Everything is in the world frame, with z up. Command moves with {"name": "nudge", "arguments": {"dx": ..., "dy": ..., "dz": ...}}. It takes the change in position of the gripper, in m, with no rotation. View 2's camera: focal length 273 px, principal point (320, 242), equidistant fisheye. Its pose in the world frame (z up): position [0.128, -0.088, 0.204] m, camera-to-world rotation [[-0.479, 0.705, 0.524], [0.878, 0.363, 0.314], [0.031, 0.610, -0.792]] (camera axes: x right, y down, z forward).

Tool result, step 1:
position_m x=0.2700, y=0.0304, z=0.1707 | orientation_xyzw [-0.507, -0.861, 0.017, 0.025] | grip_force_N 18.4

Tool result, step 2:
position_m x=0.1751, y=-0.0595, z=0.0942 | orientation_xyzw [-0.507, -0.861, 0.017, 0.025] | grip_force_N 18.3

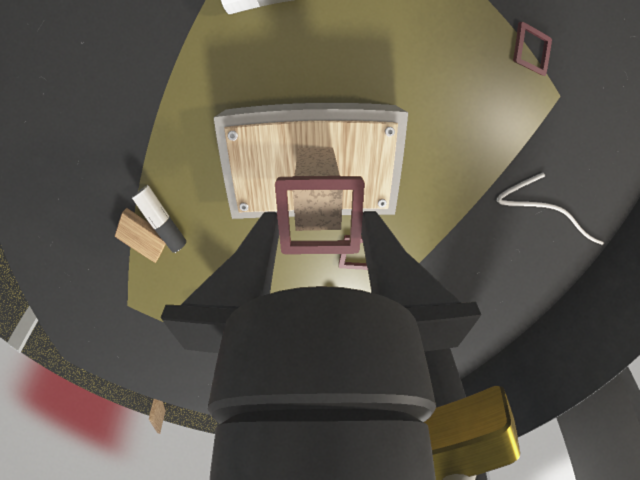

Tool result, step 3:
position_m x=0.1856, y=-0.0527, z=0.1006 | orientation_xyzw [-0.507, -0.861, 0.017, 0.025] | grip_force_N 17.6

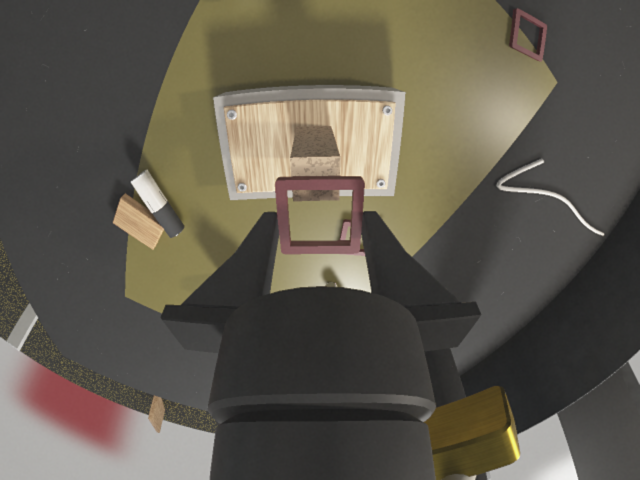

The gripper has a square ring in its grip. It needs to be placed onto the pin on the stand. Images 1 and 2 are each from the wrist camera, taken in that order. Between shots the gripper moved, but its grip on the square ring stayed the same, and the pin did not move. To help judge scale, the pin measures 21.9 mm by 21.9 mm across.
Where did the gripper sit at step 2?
x=0.1751, y=-0.0595, z=0.0942
